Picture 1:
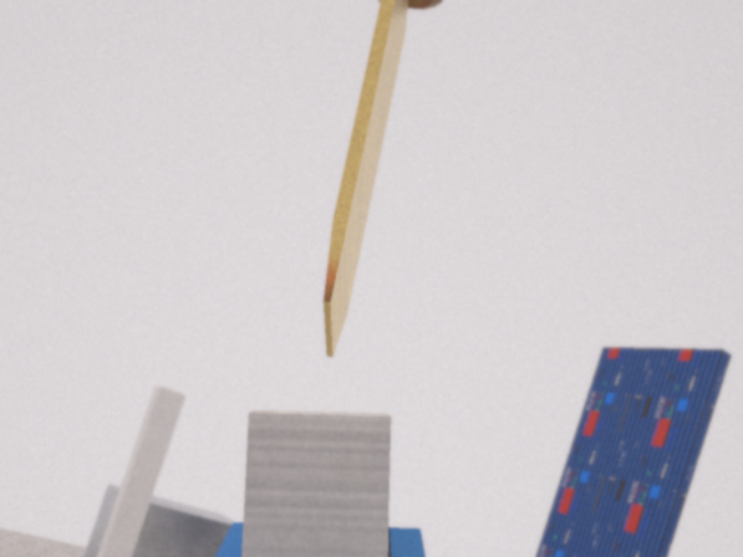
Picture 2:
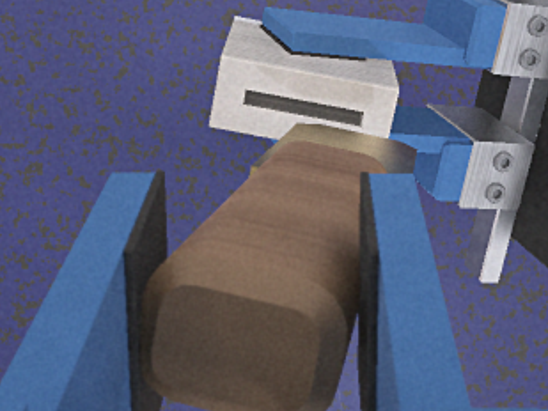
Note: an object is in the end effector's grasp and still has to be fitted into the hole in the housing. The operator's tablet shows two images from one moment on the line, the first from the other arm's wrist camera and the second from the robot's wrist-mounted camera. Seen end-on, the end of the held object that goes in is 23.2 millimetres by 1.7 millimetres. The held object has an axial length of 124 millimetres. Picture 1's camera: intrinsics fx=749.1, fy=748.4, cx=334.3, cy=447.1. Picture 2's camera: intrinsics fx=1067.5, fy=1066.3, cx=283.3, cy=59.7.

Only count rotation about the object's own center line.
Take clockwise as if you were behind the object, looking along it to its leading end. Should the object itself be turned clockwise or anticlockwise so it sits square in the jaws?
anticlockwise

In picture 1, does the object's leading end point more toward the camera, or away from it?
toward

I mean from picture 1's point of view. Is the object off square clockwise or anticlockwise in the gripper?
anticlockwise

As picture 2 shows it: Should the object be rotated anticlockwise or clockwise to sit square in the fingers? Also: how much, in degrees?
11° anticlockwise

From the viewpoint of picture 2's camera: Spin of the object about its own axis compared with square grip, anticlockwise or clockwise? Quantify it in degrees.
11° clockwise
